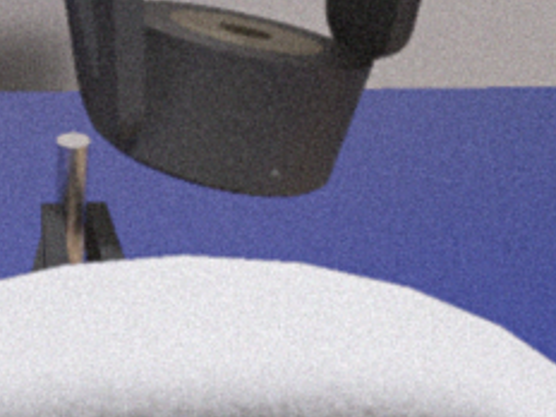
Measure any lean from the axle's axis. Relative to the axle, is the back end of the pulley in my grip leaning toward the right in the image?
Yes
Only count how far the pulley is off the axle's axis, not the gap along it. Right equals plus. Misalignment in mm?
19.2 mm
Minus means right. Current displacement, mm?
-19.2 mm
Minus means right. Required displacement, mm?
19.2 mm
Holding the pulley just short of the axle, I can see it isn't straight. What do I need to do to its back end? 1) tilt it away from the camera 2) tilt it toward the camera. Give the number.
2
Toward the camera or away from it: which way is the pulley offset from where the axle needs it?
Toward
